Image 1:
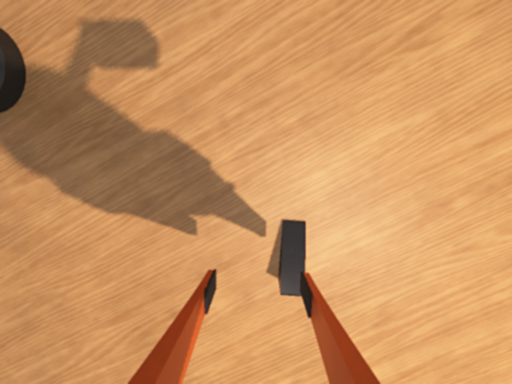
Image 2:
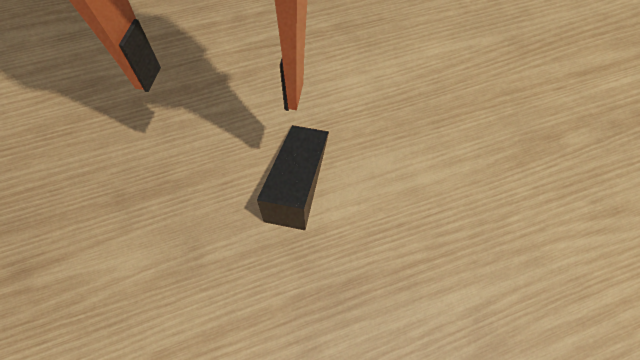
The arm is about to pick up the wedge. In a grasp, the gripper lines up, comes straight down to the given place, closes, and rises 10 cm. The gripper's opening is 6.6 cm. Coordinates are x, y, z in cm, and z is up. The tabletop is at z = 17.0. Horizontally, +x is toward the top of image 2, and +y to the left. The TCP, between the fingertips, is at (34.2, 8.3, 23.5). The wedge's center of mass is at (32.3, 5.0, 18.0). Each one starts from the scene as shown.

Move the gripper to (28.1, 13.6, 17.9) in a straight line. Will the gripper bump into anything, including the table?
No.

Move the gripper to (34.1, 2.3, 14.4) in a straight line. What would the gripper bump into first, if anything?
The table

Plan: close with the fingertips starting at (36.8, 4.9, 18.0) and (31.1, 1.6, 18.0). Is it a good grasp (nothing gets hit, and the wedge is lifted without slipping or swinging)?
No

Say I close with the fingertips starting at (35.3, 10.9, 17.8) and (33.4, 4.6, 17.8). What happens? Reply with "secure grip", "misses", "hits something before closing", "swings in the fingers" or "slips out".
hits something before closing

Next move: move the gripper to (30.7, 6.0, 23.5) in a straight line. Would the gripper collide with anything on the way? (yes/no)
no

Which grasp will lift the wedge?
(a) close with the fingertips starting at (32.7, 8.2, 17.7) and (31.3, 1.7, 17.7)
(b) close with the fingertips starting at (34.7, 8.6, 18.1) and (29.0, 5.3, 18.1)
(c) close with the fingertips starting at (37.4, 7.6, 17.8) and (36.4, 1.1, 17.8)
(a)

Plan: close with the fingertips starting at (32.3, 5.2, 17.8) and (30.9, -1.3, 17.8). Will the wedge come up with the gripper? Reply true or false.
false

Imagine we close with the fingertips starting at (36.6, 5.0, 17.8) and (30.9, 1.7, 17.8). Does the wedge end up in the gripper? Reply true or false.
false

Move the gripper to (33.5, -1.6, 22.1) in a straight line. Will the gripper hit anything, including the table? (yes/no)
no

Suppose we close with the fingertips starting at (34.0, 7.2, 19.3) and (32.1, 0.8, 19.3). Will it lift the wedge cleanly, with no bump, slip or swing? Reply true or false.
false
